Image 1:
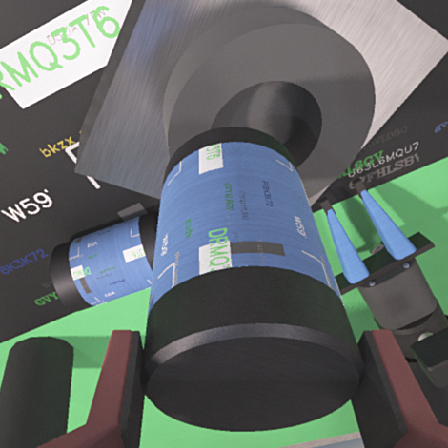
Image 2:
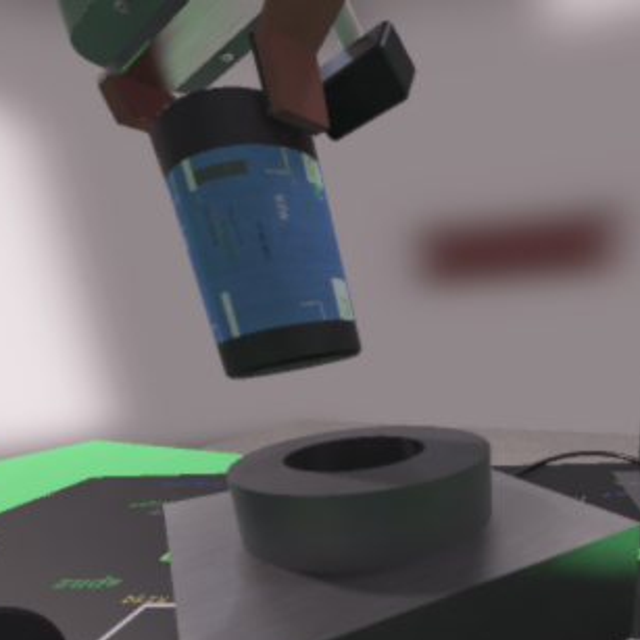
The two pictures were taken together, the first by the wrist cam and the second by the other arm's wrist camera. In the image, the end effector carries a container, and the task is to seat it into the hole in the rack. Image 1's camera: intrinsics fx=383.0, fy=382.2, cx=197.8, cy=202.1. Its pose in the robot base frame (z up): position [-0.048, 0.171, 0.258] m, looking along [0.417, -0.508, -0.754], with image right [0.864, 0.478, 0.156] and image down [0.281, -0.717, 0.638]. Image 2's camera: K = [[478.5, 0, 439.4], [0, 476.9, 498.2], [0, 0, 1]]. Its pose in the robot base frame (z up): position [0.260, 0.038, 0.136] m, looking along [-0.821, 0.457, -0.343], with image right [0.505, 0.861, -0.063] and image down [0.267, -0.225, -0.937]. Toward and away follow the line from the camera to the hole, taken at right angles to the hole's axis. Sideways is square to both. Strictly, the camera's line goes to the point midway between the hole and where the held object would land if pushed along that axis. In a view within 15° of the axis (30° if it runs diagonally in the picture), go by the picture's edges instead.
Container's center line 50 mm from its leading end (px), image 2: (265, 247)
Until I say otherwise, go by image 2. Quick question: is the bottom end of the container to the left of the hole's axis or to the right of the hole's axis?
Left
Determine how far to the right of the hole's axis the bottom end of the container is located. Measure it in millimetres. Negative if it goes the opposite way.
-20
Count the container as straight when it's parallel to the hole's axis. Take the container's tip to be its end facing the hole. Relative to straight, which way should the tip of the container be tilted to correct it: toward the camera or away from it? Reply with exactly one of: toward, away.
away
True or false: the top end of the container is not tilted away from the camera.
False
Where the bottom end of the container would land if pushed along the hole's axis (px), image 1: (214, 141)
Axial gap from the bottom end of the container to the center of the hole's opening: 37 mm
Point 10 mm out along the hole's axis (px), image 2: (352, 429)
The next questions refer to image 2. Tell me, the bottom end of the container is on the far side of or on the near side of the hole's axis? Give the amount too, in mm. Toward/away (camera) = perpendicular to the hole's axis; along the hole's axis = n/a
Far side, 20 mm
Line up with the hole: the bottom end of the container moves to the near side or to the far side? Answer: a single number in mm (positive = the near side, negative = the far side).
+20
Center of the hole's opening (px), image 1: (265, 137)
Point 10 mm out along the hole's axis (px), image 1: (271, 146)
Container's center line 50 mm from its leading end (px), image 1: (238, 267)
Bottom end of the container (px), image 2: (297, 367)
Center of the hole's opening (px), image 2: (355, 451)
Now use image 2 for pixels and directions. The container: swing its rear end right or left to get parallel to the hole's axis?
Right
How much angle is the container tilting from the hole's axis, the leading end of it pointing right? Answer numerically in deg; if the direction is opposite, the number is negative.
+6.3
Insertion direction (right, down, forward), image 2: [0.06, 0.94, 0.34]
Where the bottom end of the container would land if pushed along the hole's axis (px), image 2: (310, 447)
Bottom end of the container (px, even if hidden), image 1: (229, 183)
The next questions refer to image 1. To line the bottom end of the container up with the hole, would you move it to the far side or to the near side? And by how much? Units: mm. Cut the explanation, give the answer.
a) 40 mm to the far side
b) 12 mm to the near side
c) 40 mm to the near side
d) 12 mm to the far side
d
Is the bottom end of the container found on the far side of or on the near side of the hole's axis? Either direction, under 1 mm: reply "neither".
Near side
